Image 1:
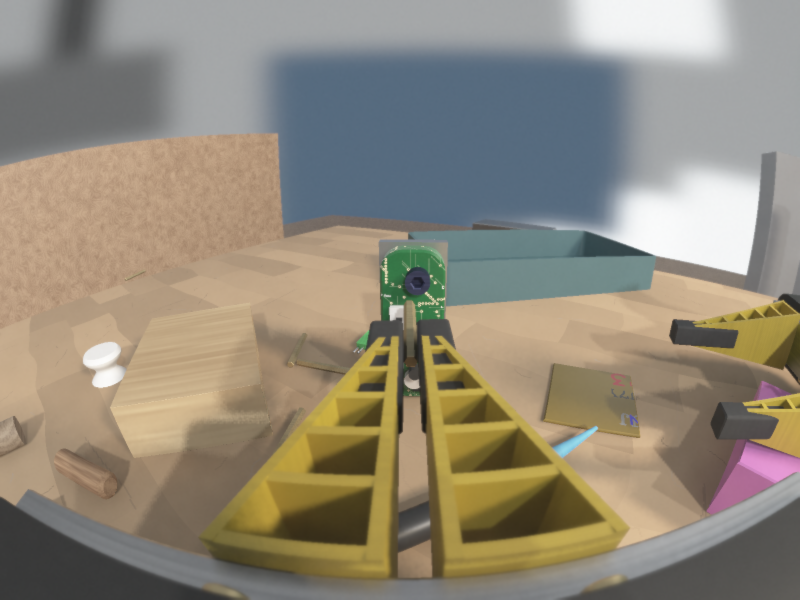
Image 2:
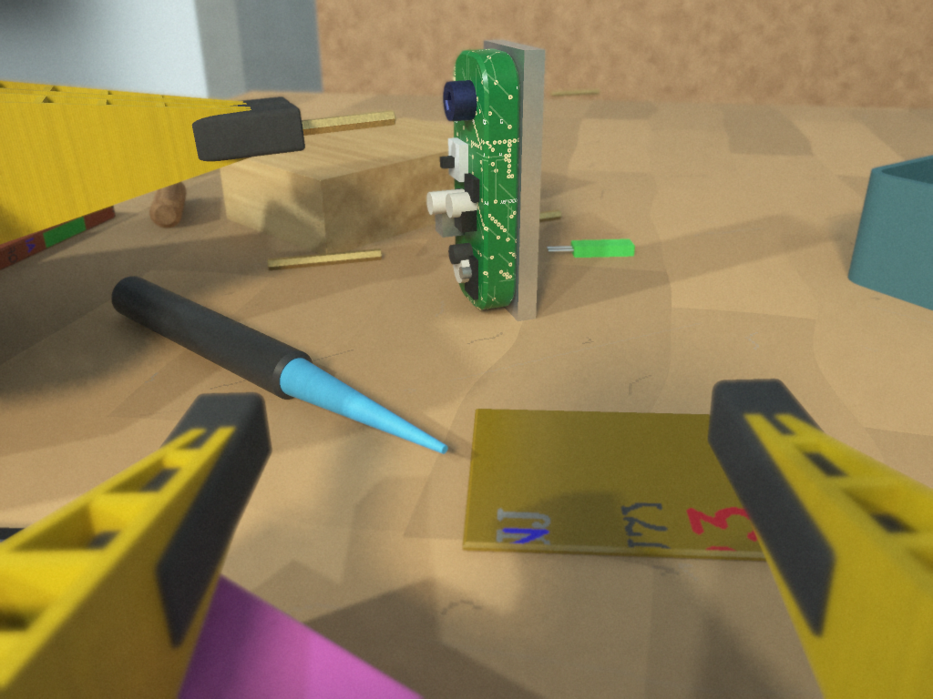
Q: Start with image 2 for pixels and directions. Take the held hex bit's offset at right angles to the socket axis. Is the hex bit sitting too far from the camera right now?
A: Yes

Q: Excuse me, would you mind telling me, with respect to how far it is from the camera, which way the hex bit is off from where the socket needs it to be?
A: Too far from the camera

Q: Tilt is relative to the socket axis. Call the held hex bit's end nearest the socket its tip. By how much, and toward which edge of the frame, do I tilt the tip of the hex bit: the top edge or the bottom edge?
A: 3° toward the bottom edge

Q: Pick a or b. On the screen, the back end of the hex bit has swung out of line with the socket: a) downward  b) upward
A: a

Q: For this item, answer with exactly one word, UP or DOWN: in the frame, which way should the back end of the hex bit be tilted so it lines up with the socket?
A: UP

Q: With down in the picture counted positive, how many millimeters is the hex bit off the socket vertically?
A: 2.7 mm

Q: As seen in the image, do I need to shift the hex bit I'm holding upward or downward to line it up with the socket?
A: upward

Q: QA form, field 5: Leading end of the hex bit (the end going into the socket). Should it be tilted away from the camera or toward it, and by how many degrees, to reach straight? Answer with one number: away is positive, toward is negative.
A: -2°

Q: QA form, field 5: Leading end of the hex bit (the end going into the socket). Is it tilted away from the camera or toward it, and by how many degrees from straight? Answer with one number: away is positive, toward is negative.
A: 2°
